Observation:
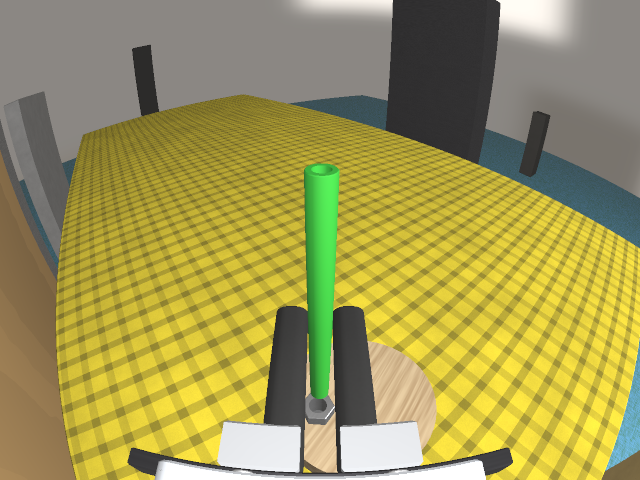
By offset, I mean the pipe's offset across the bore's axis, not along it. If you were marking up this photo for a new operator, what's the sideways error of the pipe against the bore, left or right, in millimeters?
Right, 0.8 mm
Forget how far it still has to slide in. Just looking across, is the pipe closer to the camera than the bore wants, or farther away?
farther away
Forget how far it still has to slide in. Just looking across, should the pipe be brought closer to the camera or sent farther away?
closer
